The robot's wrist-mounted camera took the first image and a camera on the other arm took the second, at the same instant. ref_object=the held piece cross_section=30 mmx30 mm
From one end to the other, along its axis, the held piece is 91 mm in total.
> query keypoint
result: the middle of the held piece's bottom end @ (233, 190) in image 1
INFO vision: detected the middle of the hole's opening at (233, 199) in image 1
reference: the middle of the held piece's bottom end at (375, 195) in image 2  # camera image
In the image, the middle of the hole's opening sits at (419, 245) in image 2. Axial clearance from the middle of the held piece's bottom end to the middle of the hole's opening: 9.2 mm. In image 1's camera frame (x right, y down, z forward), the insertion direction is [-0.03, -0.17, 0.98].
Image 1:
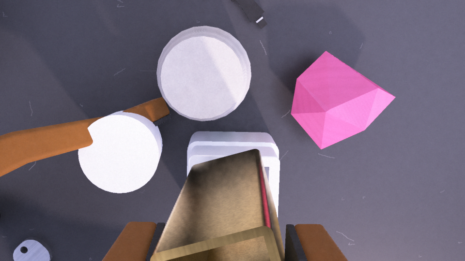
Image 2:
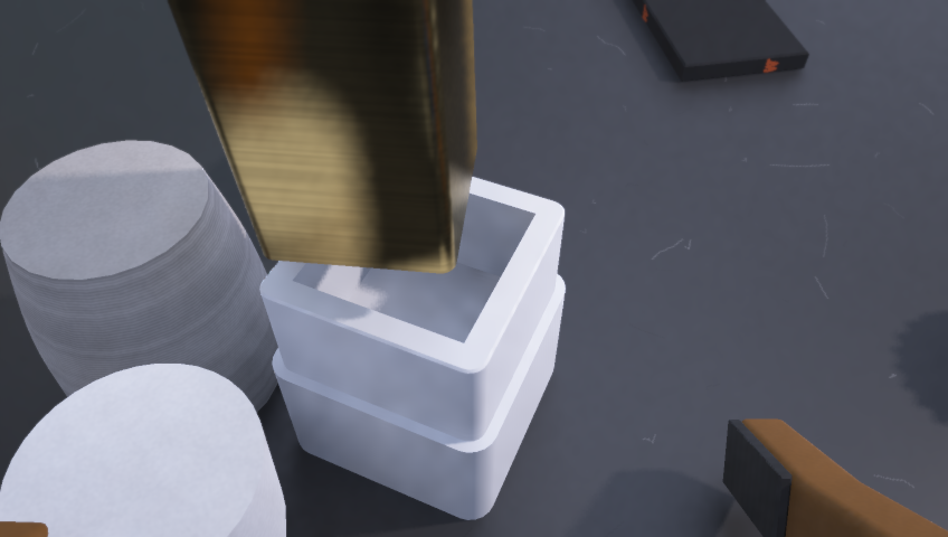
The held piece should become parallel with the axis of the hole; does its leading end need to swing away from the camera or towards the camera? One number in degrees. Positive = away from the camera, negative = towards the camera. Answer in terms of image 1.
-1
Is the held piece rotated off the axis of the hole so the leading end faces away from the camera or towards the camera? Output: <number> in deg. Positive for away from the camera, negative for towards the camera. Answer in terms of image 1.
+1
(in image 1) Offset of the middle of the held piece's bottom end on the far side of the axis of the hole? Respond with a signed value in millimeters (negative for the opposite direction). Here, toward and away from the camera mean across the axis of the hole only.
-7
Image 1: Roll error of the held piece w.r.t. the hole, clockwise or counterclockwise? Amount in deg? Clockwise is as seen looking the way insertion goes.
Counterclockwise, 17°
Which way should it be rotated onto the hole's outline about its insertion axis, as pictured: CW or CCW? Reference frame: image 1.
CW
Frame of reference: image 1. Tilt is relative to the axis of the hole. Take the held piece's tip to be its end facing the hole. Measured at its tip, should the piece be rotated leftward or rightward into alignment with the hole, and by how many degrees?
Leftward, 3°
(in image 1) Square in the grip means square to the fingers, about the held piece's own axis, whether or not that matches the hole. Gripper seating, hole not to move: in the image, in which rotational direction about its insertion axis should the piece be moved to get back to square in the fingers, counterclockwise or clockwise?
Clockwise
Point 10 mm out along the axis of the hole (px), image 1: (234, 207)
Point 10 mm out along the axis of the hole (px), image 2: (415, 202)
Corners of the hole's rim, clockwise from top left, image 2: (382, 166), (536, 213), (464, 343), (292, 280)
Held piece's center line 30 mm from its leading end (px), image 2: (346, 34)
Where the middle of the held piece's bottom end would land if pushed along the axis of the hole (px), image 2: (380, 234)
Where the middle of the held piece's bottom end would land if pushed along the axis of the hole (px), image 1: (233, 184)
